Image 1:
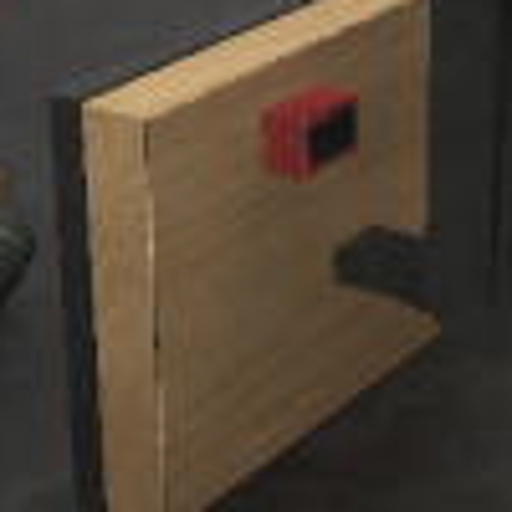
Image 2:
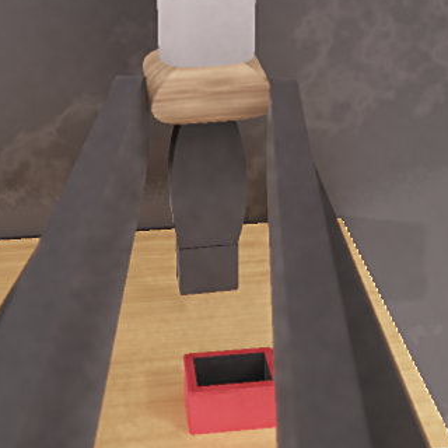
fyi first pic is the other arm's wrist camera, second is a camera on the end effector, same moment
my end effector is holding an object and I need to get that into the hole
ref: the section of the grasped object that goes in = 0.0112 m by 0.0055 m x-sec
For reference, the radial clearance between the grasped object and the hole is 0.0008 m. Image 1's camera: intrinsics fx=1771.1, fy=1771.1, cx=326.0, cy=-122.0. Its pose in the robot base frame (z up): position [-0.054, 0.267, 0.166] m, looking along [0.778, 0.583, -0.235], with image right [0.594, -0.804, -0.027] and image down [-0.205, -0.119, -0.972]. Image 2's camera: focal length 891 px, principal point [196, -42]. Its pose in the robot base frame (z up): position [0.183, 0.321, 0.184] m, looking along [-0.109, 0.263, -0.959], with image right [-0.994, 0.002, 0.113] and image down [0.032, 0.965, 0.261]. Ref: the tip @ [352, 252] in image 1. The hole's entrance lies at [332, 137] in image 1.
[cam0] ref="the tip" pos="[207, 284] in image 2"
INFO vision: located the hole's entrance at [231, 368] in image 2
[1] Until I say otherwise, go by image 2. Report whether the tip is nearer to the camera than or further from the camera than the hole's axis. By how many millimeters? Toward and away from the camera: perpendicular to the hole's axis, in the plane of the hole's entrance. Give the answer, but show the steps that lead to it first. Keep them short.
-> Image 2: tip at [207, 284], hole at [231, 368]
Image 1: tip at [352, 252], hole at [332, 137]
Let g be the gap along the axis, d the offset away from image 2's camera, and s the offset to the right in image 2
s ≈ -4.6 mm
In image 2 it looks 14.6 mm out along the axis: 0.77 g + 0.64 d + 0.01 s = 14.6
In image 1 it looks 17.5 mm across the axis (down is positive): 0.95 d + 0.32 s = 17.5
Solving: g = 2.4 mm, d = 20.0 mm
Final answer: further, 20.0 mm

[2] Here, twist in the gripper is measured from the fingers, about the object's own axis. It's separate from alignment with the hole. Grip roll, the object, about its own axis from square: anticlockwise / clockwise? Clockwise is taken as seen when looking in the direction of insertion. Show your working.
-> Across its tip, its midline runs from [179, 286] to [234, 281]
Square in the fingers, that would run from [179, 283] to [234, 285]
So it's rolled about 11° anticlockwise
Final answer: anticlockwise

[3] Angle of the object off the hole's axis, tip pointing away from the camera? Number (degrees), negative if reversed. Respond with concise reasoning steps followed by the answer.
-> If it were straight, the object would be seen about 55° from end-on
It's seen about 53° from end-on
Its back end leans 55 - 53 = 2° nearer to the camera, so its tip points further from the camera
Final answer: 2

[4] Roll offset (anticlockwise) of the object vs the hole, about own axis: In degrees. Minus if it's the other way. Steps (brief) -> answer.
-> Across its tip, its midline runs from [179, 286] to [234, 281]
Matched to the hole, that would run from [179, 286] to [234, 282]
So it's rolled about 2° anticlockwise
Final answer: 2
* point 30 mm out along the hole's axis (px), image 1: [490, 177]
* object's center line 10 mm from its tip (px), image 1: [403, 265]
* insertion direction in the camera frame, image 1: [-0.80, -0.12, 0.58]
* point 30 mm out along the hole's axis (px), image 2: [233, 212]
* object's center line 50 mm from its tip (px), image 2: [206, 41]
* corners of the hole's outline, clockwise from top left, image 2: [192, 357], [264, 351], [272, 380], [197, 387]
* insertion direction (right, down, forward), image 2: [0.00, 0.96, 0.26]
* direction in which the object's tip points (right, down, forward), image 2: [0.01, 0.96, 0.29]
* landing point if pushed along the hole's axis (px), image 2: [207, 294]
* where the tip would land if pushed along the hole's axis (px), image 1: [341, 249]
